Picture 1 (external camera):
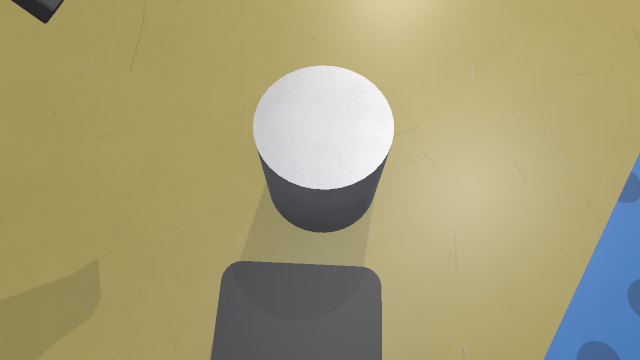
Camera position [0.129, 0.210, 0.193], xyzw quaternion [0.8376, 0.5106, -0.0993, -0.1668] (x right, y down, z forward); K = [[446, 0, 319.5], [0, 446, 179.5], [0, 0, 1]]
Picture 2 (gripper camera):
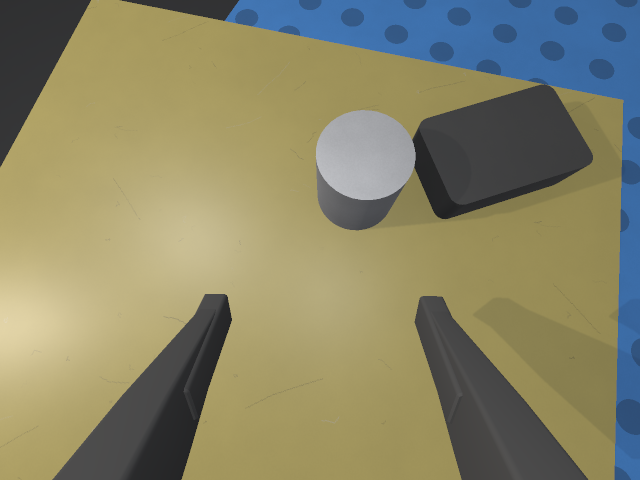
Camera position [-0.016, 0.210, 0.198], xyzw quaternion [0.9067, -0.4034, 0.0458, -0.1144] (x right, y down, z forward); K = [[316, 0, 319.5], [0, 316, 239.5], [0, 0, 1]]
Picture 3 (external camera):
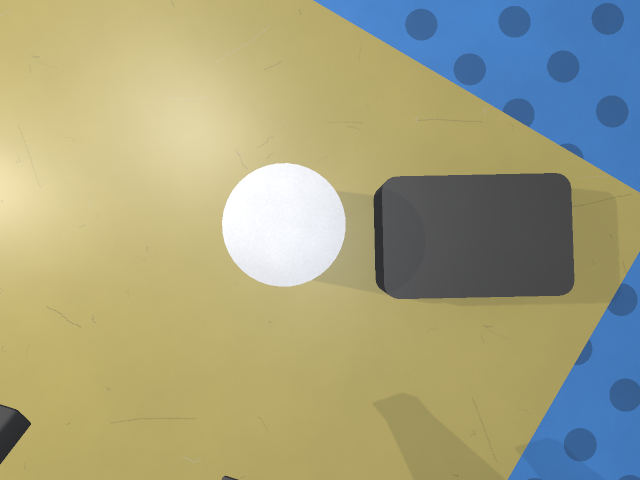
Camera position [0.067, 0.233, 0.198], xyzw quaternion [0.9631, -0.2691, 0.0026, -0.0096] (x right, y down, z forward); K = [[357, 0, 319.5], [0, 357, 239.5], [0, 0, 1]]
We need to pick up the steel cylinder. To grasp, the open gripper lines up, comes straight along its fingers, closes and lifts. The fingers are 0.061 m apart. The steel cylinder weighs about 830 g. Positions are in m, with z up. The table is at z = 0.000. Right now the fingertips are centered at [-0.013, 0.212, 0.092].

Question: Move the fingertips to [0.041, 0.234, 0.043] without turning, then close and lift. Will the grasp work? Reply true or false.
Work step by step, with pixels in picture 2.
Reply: Open fingertips: [302, 203] and [419, 204]
Their height above the table: 0.043 m
Way in: clear.
The fingers overlap it by 0.008 m from their tips.
They meet a corner or a slope.
That's too steep for friction to hold.
Answer: false

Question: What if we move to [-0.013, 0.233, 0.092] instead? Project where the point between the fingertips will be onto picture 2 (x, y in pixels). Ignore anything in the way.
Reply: [277, 266]

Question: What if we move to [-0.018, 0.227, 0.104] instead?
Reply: [274, 286]
